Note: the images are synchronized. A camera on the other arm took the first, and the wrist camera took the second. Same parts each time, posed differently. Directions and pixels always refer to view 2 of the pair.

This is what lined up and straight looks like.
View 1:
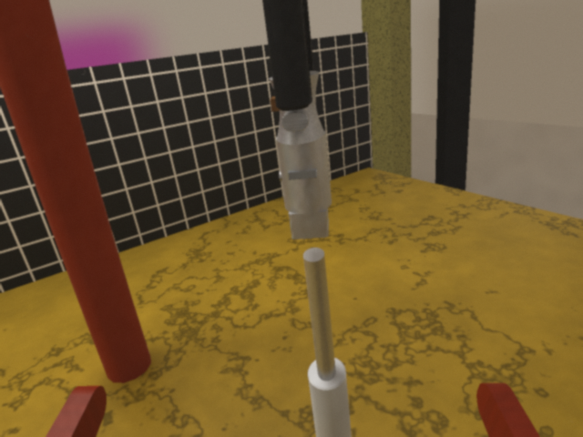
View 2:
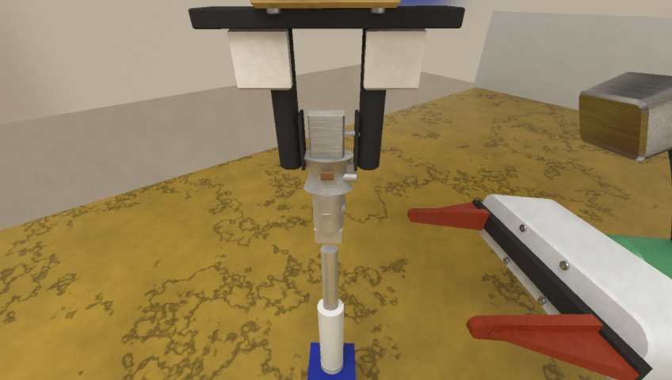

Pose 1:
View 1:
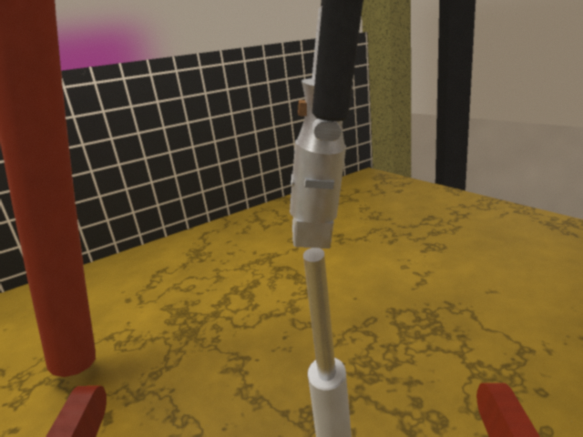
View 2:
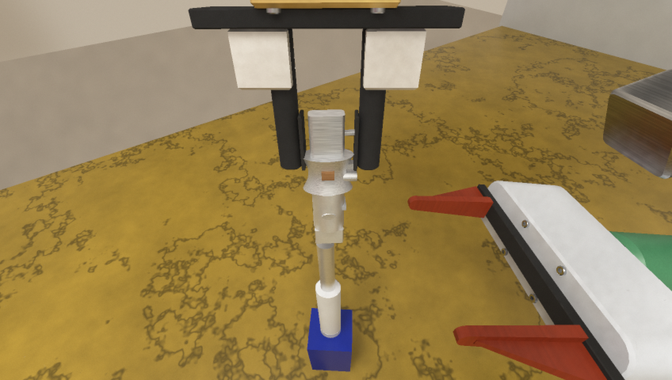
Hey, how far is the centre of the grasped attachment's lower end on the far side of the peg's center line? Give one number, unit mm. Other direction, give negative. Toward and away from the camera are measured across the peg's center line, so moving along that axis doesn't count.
-0.5
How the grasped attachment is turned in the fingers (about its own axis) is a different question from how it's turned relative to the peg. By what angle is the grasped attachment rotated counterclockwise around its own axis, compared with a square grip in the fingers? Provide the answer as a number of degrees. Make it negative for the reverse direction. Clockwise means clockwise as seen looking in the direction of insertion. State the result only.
4
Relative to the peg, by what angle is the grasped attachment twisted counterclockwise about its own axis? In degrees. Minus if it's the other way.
6
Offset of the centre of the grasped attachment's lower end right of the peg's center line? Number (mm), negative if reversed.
2.5
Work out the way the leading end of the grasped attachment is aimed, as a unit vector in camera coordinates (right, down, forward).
[0.00, 0.83, 0.56]
